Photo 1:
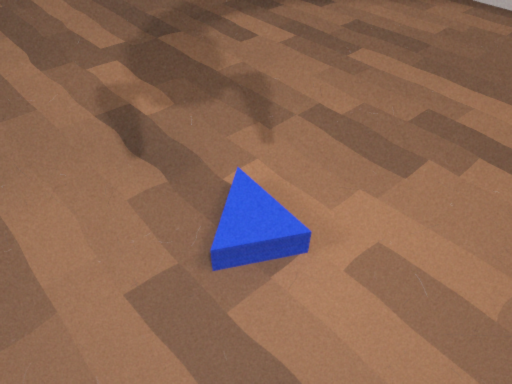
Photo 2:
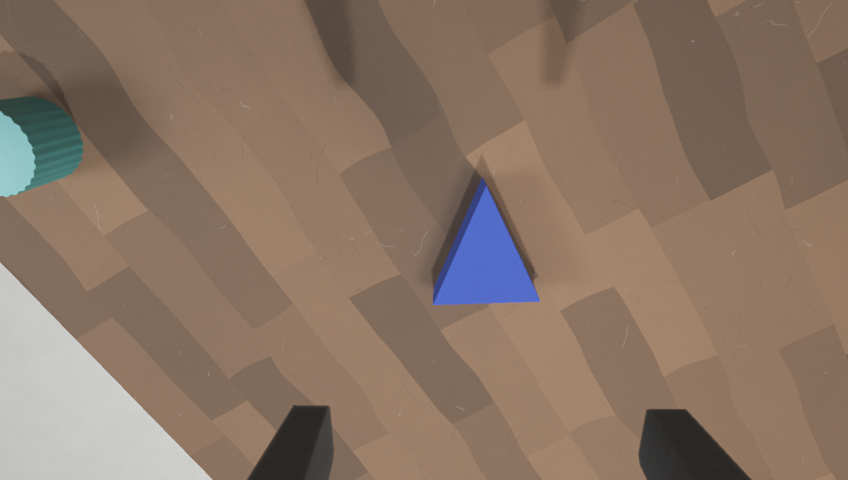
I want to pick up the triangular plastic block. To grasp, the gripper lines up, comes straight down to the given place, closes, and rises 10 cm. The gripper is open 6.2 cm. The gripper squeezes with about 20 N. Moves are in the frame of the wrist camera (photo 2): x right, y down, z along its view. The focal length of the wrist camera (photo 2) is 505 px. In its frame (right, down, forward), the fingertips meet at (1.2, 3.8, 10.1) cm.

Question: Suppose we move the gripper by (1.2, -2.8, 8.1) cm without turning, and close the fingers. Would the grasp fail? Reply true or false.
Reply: true

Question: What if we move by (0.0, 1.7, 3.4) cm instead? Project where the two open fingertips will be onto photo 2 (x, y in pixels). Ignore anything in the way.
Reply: (355, 442) and (586, 445)

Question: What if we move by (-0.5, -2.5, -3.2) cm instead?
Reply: (252, 333) and (705, 336)
